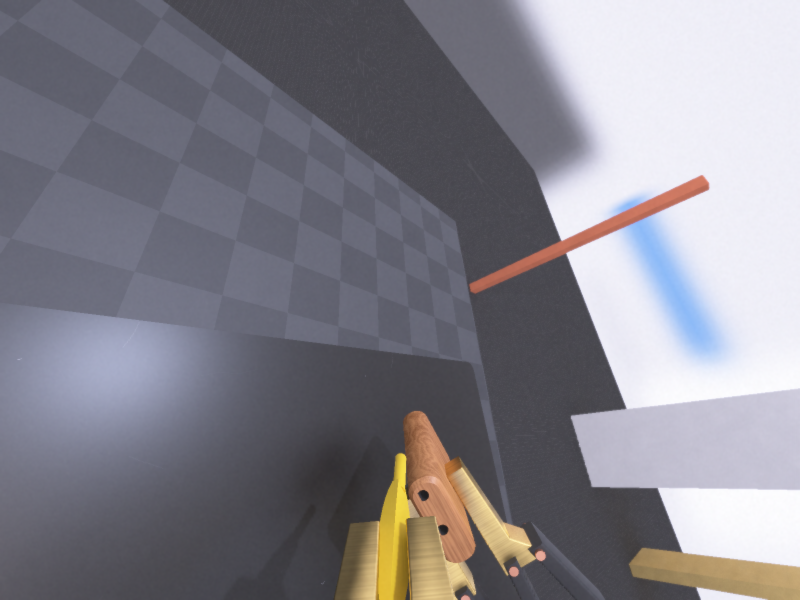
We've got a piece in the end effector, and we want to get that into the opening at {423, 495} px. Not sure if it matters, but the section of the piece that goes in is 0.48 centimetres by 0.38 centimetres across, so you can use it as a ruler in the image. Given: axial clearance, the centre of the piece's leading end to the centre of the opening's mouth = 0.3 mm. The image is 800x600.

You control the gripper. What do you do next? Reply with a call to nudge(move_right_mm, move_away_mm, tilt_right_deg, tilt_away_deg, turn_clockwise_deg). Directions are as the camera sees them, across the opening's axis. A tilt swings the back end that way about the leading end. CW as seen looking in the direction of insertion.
nudge(8.1, 18.7, 5, -2, 1)

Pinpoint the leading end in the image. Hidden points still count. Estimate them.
(400, 458)

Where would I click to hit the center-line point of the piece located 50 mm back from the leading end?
(392, 583)

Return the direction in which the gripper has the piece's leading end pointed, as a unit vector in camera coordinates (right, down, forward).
[0.05, -0.14, 0.99]

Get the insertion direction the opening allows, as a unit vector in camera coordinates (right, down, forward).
[-0.03, -0.10, 0.99]

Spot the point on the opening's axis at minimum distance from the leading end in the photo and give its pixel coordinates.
(423, 496)

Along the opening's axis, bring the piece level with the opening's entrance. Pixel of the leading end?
(400, 457)

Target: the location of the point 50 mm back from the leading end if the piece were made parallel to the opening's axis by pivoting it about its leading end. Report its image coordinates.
(406, 577)
